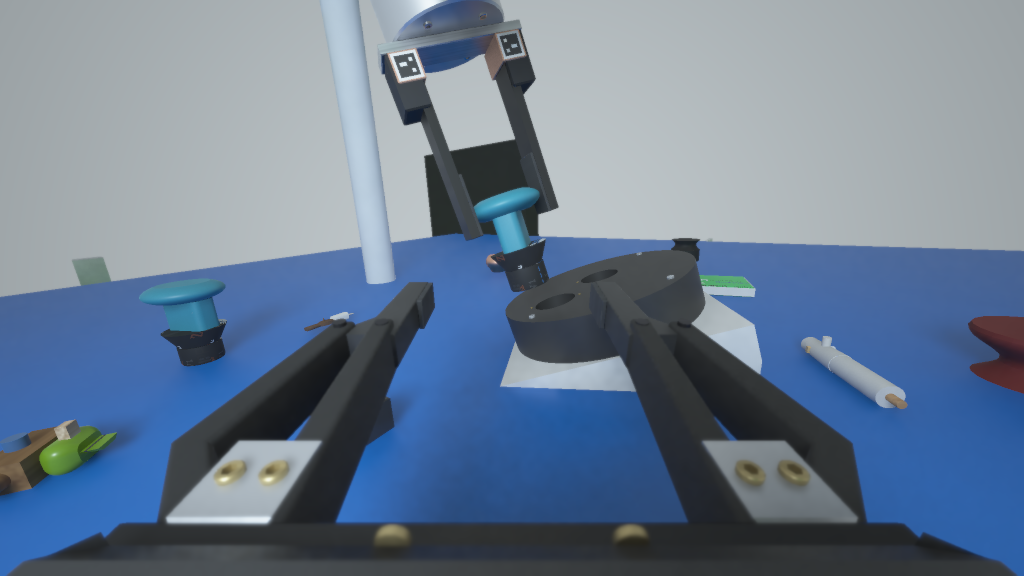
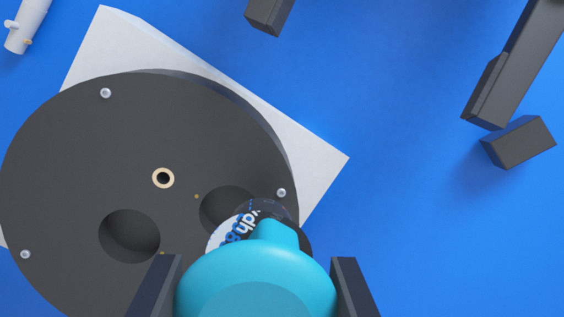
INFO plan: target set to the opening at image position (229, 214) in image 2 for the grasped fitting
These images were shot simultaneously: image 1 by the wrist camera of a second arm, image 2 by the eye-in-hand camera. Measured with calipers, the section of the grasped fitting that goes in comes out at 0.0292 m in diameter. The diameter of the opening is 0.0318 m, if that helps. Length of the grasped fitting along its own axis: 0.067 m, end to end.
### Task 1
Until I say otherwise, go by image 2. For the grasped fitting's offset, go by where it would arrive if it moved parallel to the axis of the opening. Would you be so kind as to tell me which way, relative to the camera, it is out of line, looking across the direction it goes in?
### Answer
Toward the camera
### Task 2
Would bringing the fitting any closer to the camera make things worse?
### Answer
Yes
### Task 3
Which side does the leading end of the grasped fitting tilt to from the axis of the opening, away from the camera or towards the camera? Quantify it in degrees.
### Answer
0°
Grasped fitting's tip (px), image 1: x=530, y=285
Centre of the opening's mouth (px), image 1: x=555, y=301
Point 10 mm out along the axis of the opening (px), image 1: x=551, y=289
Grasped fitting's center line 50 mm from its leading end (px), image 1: x=508, y=219
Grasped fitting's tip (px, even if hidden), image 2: x=261, y=225
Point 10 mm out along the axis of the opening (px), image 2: x=228, y=222
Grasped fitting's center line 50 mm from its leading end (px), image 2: x=257, y=294
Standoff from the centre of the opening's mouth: 20 mm
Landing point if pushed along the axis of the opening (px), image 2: x=261, y=207
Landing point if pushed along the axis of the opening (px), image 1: x=539, y=310
